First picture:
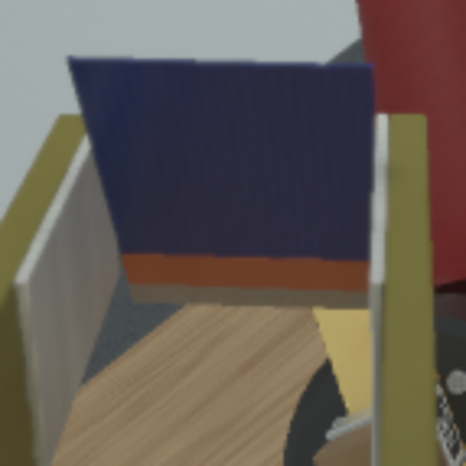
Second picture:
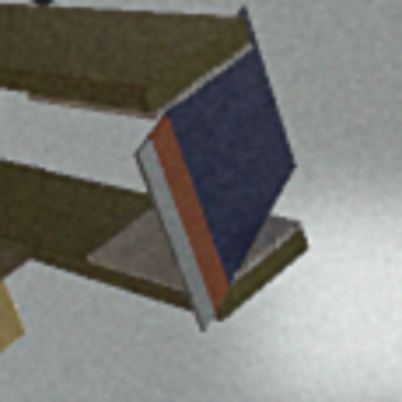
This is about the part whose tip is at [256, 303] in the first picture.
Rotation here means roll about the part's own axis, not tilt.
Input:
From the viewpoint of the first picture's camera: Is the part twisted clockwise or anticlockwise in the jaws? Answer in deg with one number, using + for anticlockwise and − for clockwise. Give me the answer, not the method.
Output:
-2

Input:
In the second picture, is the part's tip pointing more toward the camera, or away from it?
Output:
toward
